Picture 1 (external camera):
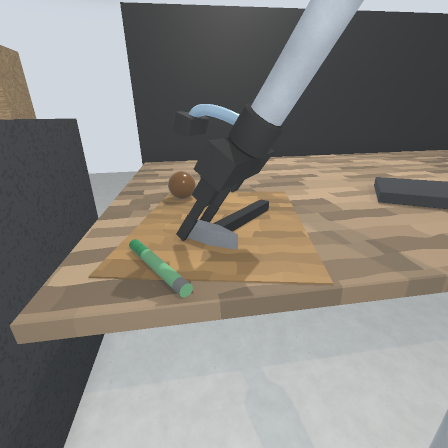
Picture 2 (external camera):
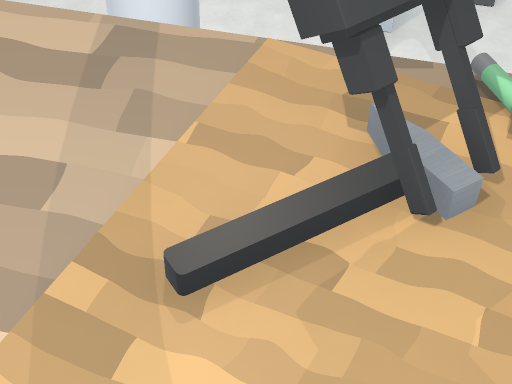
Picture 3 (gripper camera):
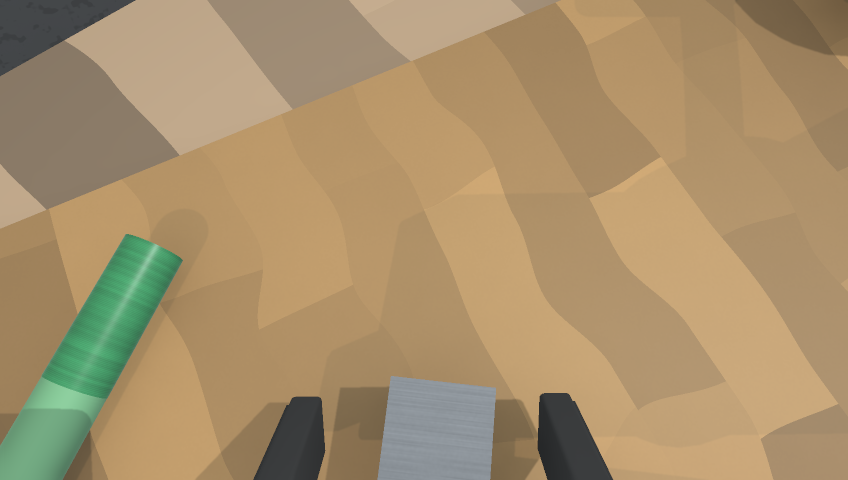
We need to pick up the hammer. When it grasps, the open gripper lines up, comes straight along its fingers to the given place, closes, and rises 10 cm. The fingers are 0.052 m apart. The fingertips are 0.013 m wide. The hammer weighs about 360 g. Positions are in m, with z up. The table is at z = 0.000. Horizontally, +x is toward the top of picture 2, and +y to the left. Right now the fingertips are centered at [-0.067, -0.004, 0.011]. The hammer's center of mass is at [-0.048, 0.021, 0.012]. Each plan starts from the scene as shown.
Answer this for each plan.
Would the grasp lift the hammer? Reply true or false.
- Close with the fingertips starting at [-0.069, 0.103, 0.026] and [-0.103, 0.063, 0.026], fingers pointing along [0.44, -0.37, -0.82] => false
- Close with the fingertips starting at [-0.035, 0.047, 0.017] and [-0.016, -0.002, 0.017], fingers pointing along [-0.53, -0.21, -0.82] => true
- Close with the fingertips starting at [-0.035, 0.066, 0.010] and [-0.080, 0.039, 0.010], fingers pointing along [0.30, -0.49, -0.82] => true
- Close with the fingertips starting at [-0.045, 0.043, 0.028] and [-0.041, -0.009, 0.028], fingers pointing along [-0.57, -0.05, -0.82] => false
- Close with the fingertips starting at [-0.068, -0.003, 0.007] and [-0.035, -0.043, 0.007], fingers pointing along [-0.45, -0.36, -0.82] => false
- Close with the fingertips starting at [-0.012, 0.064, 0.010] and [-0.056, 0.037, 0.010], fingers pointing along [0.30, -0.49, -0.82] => false
